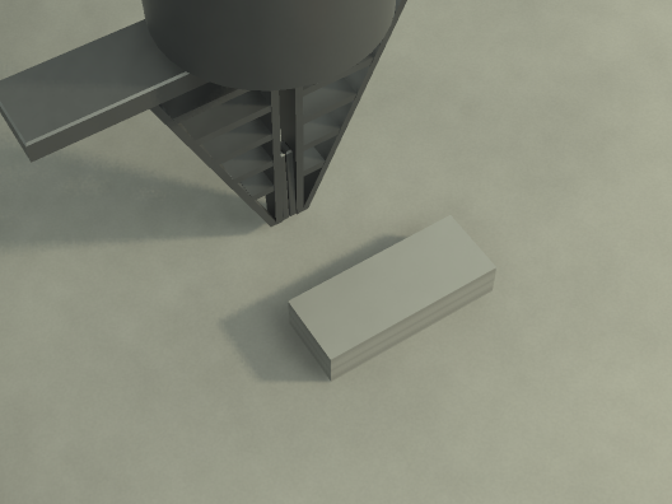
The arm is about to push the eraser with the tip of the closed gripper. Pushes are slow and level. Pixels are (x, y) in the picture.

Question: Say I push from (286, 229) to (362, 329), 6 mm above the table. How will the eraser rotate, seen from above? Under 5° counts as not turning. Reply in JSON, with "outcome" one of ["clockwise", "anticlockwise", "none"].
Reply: {"outcome": "anticlockwise"}
